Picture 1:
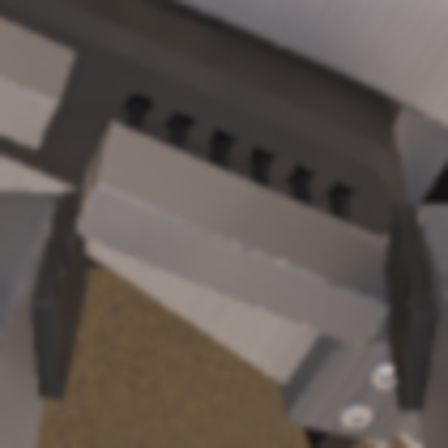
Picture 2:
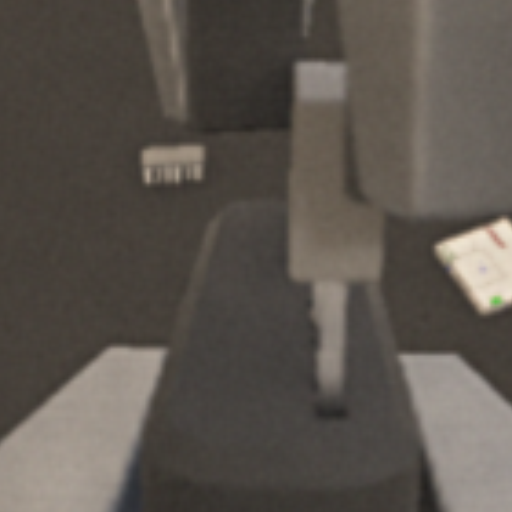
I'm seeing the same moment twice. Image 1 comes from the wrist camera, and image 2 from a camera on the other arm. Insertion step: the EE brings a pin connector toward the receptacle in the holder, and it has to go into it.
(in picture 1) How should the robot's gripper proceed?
It's lined up and straight, so push it straight in.
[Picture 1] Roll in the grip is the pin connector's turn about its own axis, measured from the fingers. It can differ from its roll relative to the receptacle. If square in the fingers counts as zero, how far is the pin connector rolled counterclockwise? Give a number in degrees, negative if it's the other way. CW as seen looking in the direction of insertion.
-24.5
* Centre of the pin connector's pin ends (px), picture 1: x=240, y=153
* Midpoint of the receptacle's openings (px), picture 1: x=241, y=151
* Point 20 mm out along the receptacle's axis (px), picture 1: x=238, y=251
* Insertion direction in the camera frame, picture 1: [0.01, -0.40, 0.92]
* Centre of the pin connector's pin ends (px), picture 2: x=324, y=348
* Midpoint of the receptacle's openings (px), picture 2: x=325, y=350
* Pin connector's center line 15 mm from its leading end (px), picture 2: x=329, y=178
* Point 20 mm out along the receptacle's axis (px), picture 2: x=333, y=121
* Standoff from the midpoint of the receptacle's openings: 0.2 mm
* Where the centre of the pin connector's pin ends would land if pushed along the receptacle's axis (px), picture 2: x=324, y=350
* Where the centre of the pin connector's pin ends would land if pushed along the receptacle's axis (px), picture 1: x=240, y=152
